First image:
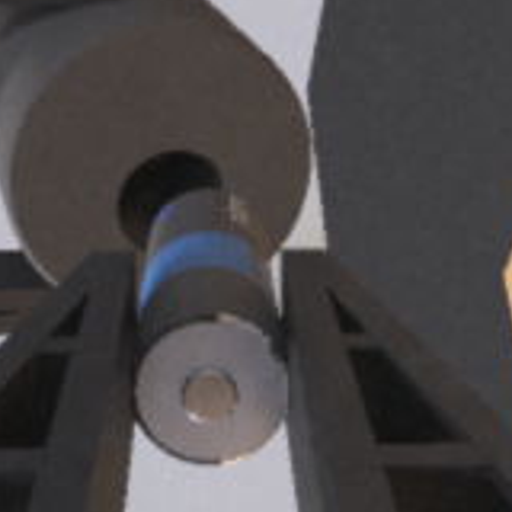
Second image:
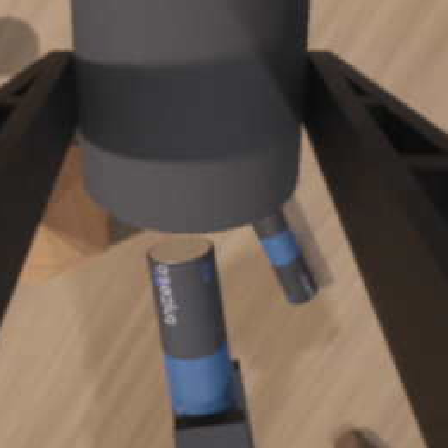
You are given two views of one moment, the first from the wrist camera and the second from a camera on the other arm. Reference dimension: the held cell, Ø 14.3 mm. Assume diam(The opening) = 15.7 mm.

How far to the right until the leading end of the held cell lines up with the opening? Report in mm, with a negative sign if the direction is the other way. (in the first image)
+0.2

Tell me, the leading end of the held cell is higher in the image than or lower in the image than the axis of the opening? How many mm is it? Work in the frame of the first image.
2.2 mm higher

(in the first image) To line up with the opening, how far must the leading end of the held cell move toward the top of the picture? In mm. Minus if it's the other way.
-2.2

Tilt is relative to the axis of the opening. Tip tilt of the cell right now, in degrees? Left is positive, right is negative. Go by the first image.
-14°

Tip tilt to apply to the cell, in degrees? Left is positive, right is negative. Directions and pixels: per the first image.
+14°

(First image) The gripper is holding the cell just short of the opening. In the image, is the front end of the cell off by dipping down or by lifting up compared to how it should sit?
down

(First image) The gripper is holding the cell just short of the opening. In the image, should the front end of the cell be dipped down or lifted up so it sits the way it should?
up

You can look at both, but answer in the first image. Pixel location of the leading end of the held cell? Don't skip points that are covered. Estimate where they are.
(207, 245)

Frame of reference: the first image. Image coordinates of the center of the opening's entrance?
(173, 205)

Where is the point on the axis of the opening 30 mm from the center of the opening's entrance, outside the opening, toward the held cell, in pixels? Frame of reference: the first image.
(230, 297)

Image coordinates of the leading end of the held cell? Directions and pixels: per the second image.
(180, 248)

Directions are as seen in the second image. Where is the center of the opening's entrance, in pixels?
(168, 167)

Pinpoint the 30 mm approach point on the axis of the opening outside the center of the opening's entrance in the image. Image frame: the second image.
(170, 287)

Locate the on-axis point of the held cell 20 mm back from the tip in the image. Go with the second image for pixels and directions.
(193, 336)

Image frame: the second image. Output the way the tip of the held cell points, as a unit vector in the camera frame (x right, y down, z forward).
[-0.14, -0.98, -0.16]

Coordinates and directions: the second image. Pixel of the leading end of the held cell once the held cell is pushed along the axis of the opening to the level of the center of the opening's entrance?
(179, 167)

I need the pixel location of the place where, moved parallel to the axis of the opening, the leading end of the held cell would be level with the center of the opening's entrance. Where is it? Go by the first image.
(172, 189)

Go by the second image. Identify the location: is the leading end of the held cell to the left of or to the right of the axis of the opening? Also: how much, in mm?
2.2 mm right

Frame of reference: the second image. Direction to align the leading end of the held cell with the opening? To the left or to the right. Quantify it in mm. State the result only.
2.2 mm left
